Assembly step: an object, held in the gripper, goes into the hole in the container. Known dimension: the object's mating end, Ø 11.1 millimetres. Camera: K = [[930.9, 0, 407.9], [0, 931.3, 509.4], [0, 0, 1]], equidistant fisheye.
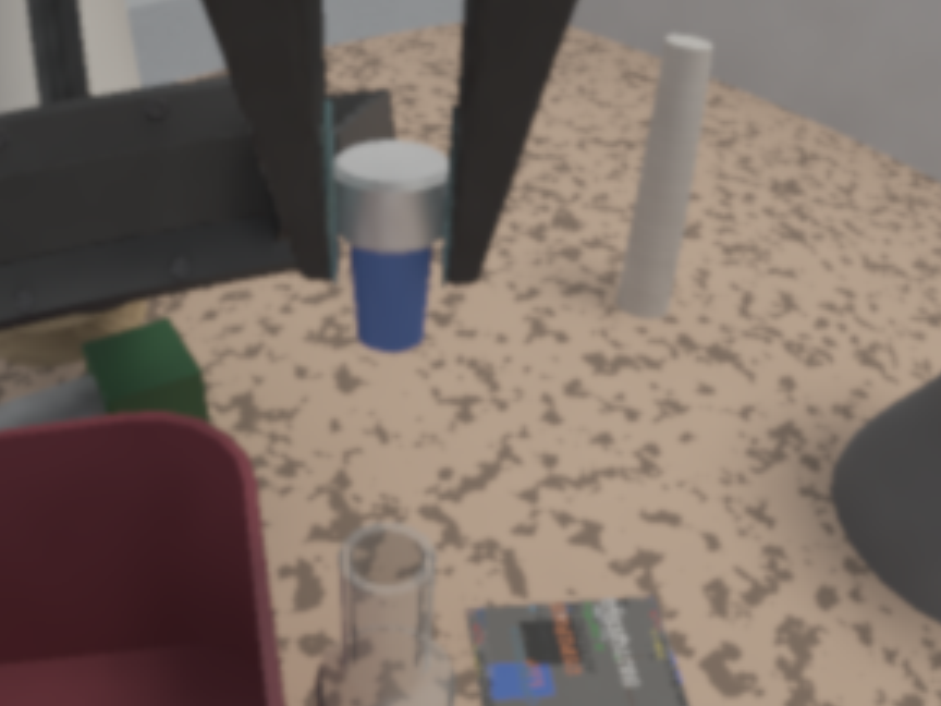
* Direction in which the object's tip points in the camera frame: [-0.02, 0.72, 0.69]
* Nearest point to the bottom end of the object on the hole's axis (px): (389, 388)

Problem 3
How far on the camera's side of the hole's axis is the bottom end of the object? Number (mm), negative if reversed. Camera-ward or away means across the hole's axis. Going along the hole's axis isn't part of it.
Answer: -12.7
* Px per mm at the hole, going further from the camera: 4.8
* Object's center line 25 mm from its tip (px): (391, 170)
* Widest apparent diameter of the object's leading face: 67 px
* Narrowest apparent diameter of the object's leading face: 36 px
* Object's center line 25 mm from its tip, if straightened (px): (393, 171)
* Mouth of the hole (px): (387, 556)
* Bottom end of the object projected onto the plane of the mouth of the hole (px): (388, 499)
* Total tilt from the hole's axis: 0.7 degrees
